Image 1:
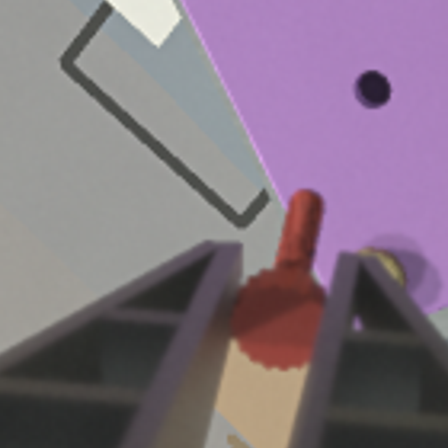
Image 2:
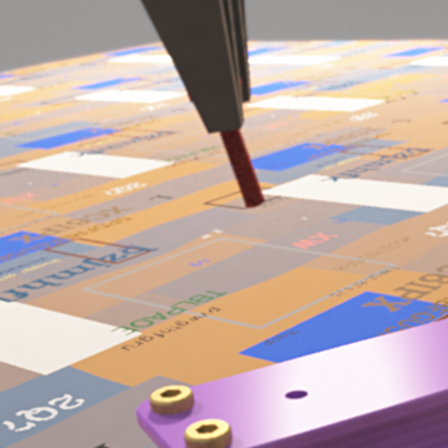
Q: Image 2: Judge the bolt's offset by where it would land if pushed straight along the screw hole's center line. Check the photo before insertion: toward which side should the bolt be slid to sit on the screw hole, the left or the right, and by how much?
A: The right, 3 mm
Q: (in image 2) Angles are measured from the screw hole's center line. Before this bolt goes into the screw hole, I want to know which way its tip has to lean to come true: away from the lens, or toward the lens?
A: Toward the lens
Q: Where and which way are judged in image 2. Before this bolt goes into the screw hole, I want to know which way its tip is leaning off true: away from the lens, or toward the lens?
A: Away from the lens
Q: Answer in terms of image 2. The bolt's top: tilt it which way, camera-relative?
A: Away from the camera.
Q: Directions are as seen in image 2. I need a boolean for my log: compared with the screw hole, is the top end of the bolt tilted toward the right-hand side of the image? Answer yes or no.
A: no
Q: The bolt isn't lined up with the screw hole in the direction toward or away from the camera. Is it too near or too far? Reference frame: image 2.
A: Too near
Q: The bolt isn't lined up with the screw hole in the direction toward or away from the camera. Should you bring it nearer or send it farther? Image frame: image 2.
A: Farther
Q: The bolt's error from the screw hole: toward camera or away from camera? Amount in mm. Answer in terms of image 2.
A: Toward camera, 2 mm.
